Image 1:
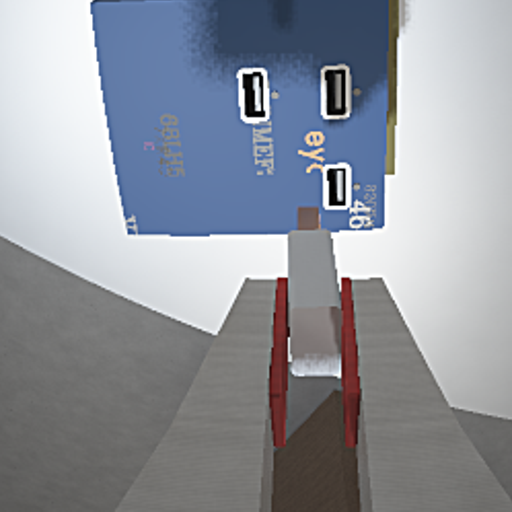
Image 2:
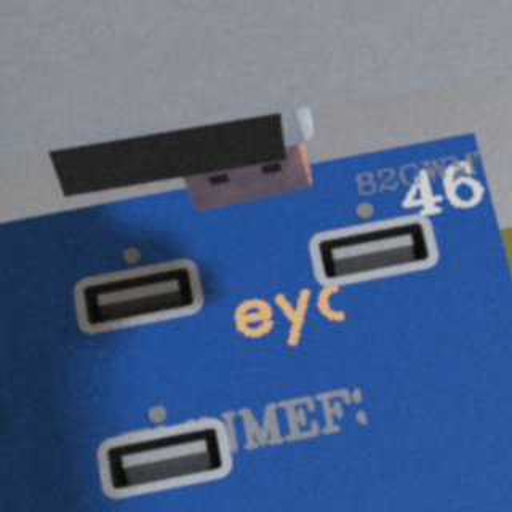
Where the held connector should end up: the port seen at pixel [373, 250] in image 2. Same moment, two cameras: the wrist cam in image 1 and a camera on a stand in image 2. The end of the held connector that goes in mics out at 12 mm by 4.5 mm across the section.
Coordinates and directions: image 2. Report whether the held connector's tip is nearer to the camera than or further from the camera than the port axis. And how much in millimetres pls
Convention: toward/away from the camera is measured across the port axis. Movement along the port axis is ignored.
9.9 mm nearer

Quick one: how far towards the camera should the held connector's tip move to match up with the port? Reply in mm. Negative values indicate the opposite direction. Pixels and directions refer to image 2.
-9.9

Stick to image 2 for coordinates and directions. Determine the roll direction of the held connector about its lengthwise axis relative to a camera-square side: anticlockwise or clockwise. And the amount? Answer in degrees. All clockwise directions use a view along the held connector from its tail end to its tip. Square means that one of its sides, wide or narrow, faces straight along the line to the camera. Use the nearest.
9° clockwise

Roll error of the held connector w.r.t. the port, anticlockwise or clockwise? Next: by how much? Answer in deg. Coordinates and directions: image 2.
1° clockwise

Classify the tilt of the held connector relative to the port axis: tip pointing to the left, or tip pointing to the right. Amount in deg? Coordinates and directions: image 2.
5° right

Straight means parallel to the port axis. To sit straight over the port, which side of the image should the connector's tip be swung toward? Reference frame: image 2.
Left

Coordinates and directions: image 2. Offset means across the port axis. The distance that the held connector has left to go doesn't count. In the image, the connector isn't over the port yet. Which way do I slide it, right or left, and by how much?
Right, 12.3 mm

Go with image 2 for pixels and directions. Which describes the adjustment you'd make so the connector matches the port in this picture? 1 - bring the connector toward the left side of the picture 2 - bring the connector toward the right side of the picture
2
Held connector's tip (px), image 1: (307, 230)
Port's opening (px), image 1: (337, 187)
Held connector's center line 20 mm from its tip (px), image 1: (311, 286)
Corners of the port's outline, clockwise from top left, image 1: (327, 167), (346, 167), (346, 205), (327, 206)
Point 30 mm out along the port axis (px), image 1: (347, 253)
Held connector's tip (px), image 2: (251, 181)
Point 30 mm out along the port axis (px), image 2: (363, 122)
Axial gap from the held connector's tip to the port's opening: 38.0 mm
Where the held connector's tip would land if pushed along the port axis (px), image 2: (279, 338)
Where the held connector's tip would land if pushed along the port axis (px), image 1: (302, 147)

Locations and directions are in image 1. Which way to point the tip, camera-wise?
Toward the camera.

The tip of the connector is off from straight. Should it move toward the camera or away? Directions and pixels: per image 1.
toward
